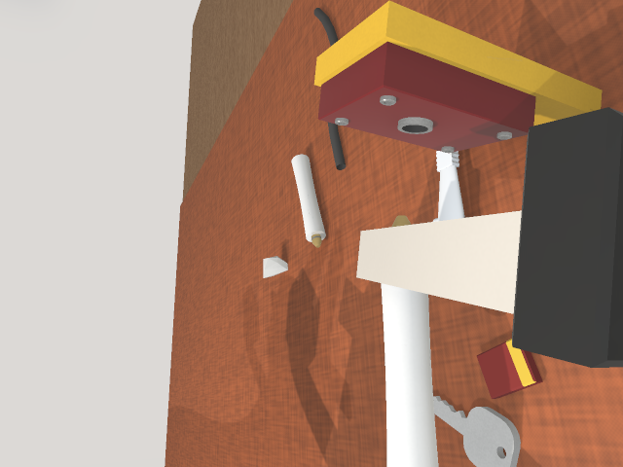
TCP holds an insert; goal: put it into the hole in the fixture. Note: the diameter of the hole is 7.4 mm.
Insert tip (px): (401, 216)
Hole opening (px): (414, 128)
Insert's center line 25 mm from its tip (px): (405, 305)
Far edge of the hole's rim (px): (414, 132)
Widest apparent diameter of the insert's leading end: 10 px
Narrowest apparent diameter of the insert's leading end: 3 px
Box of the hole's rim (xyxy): [402, 125, 427, 132]
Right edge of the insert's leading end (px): (406, 216)
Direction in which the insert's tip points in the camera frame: [0.01, -0.97, 0.25]
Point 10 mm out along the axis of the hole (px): (411, 162)
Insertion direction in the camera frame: [0.10, -0.99, 0.06]
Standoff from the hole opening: 27 mm
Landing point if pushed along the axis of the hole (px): (409, 124)
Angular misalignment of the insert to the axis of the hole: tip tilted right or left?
Left
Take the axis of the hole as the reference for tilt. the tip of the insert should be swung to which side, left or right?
right
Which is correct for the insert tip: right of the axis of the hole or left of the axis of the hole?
Left
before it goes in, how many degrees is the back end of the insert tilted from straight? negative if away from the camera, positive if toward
+10.2°
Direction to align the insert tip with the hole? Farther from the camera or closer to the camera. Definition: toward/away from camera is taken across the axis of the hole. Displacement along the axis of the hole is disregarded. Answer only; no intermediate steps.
Farther
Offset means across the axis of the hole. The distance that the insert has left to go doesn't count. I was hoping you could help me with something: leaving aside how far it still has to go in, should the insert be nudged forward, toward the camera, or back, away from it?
back
